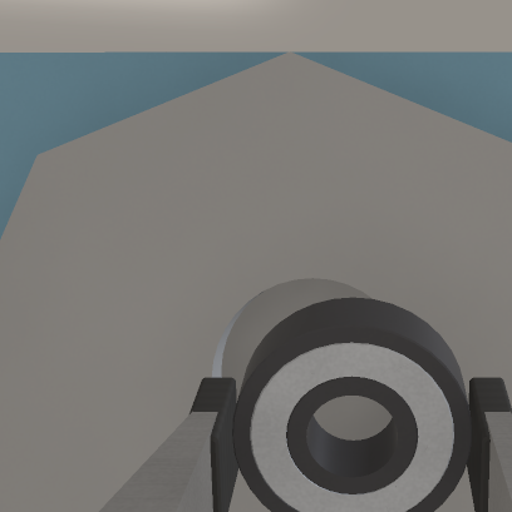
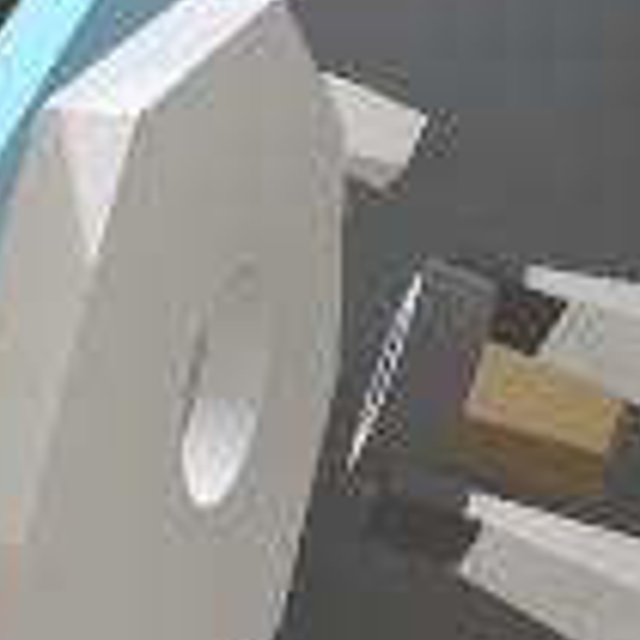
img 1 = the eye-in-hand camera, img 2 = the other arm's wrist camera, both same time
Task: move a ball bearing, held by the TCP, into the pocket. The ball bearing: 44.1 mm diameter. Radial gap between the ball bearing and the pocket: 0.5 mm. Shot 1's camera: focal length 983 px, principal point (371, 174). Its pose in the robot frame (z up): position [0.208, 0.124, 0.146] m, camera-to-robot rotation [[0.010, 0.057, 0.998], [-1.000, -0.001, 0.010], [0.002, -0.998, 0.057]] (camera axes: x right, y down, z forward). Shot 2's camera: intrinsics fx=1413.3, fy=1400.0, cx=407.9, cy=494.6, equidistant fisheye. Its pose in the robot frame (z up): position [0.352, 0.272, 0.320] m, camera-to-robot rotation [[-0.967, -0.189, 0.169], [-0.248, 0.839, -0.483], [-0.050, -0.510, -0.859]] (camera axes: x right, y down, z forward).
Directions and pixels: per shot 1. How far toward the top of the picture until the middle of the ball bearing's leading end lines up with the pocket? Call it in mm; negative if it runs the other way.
0.5
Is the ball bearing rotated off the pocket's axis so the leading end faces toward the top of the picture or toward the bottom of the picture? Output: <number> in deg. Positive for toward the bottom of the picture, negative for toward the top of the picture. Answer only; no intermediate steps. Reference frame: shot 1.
-18
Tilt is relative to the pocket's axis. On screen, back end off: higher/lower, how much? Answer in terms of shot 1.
Lower, 18°
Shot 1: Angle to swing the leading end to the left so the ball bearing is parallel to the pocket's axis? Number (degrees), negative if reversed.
-1
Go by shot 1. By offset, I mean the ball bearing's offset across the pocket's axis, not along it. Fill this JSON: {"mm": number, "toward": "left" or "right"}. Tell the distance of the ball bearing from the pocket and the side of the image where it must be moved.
{"mm": 10.0, "toward": "left"}
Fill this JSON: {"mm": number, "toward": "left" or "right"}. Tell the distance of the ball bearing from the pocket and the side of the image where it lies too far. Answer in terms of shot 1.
{"mm": 10.0, "toward": "right"}
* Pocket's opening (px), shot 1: (312, 379)
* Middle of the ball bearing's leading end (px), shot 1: (353, 402)
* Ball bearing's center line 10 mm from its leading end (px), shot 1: (352, 427)
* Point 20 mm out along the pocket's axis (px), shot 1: (305, 393)
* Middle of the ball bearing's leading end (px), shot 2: (384, 369)
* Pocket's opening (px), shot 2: (228, 386)
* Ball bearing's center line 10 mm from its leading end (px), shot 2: (436, 387)
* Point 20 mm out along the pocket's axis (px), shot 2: (333, 405)
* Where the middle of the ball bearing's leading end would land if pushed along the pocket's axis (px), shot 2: (245, 345)
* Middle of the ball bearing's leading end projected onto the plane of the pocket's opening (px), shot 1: (356, 381)
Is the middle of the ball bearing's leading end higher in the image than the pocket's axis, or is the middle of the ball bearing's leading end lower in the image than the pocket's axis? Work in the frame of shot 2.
Higher
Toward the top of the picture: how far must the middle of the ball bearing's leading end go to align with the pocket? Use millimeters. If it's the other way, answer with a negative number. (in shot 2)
-8.1
